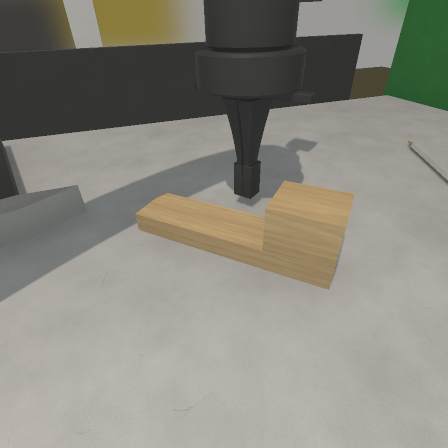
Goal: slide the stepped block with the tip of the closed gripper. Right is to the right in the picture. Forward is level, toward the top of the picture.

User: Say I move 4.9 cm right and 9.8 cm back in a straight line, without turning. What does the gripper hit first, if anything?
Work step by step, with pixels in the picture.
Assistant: Path of the gripper's tip: (246, 192) to (323, 259)
Height above the table: 1.2 cm to 1.2 cm
After 5.0 cm, a finger hits the stepped block at (281, 220).
Answer: The stepped block
